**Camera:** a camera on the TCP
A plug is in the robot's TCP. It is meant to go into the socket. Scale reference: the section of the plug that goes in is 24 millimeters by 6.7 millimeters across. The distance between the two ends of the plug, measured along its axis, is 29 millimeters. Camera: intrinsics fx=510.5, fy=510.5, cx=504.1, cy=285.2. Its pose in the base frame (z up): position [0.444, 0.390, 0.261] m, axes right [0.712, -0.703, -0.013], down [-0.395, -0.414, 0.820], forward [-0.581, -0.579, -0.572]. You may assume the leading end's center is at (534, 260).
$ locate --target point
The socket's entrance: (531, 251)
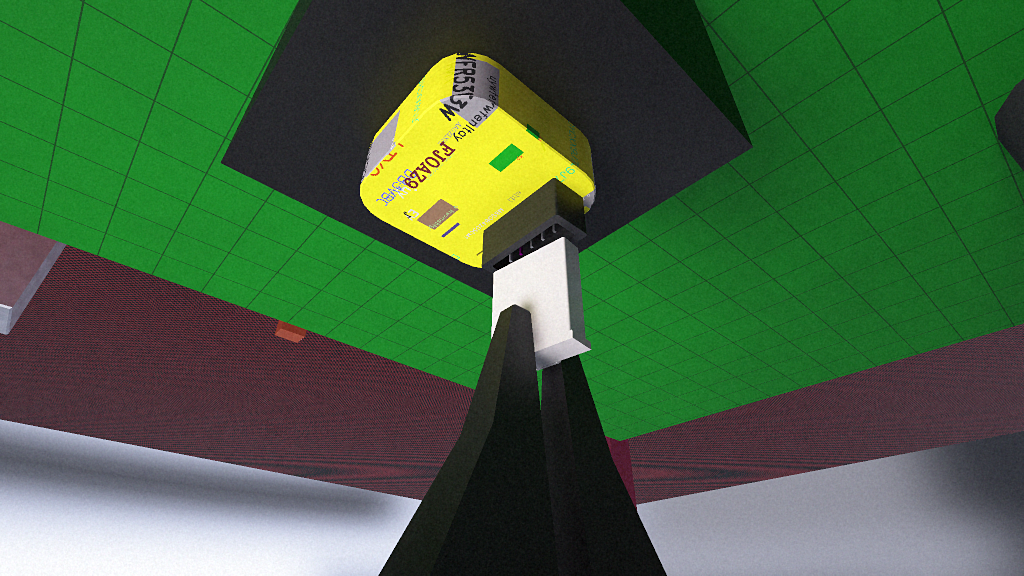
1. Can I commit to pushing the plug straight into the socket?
Not yet. Twist the plug 7 degrees counterclockwise, as seen from its tail end. Shift the plug 0.6 mm left and 1.8 mm toward the camera. Then slide it straight in.
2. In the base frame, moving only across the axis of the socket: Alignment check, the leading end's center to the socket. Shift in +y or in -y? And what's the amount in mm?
1.8 mm +y
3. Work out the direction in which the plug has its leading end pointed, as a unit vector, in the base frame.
[0.00, 0.00, -1.00]
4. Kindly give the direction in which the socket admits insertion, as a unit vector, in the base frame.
[0.00, 0.00, -1.00]
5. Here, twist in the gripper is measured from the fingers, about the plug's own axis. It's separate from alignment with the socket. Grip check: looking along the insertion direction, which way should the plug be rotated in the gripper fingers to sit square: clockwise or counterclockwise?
Counterclockwise
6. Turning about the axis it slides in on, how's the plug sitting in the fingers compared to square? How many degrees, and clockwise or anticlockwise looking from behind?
7 degrees clockwise
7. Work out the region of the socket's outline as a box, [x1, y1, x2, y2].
[491, 222, 575, 277]
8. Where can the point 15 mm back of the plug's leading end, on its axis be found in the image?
(535, 308)
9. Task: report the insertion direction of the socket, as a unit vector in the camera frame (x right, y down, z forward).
[0.01, -0.82, 0.57]
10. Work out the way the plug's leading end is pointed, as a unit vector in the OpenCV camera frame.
[0.02, -0.82, 0.57]
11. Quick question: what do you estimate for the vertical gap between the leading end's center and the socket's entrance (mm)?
1.6
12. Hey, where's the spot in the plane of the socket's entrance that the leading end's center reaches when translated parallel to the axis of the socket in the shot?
(534, 255)
